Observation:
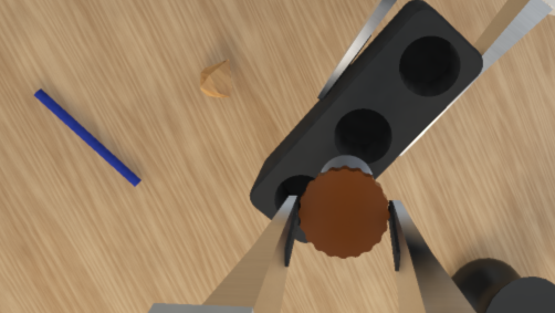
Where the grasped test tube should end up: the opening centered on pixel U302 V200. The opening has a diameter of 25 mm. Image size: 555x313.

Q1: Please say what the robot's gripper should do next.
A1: Swing the grasped test tube's tail end 12° further from the camera, pivoting on its tip. Move the grasped test tube 17.5 mm to the left and 16.8 mm further from the camera. Then push it straight in.
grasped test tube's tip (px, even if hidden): (346, 181)
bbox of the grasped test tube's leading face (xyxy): [321, 157, 370, 205]
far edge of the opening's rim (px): (298, 225)
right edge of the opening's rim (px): (329, 205)
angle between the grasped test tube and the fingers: 11°
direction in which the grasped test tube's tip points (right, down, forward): [0.02, -0.14, 0.99]
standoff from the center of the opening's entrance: 11.0 mm
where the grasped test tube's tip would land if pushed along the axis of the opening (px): (346, 172)
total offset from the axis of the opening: 24.3 mm
